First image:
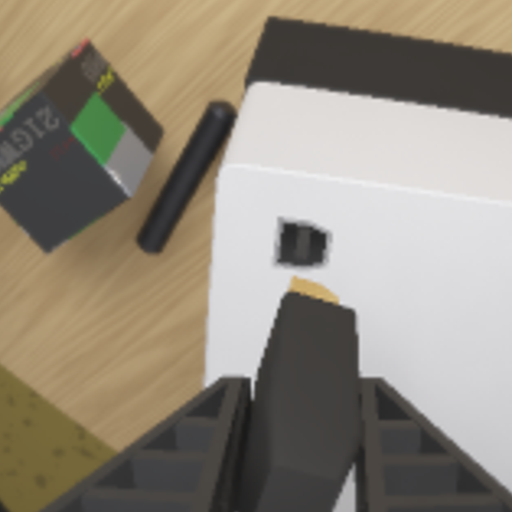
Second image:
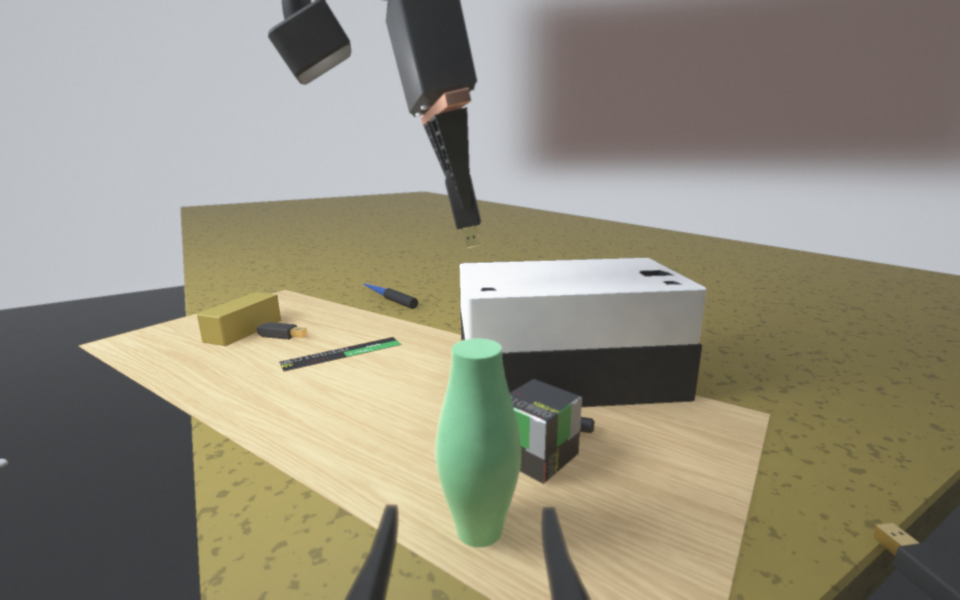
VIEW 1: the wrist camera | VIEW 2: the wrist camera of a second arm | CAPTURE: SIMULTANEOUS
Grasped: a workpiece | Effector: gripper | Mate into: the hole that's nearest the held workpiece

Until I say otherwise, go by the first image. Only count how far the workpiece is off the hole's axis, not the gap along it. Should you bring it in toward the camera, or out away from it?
Out away from it
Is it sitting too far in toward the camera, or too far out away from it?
Too far in toward the camera
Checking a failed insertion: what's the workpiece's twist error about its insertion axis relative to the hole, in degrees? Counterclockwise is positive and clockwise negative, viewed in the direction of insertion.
-10°
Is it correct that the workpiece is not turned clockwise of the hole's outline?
No
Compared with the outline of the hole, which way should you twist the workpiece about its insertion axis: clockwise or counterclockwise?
Twist it counterclockwise.
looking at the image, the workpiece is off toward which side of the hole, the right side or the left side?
the right side
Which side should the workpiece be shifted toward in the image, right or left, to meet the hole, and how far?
Left, 2 mm
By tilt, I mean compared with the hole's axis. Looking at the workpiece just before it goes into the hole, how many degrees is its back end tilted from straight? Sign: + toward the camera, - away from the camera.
+12°
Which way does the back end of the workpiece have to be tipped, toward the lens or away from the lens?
Away from the lens
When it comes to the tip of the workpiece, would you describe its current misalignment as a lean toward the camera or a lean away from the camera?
Away
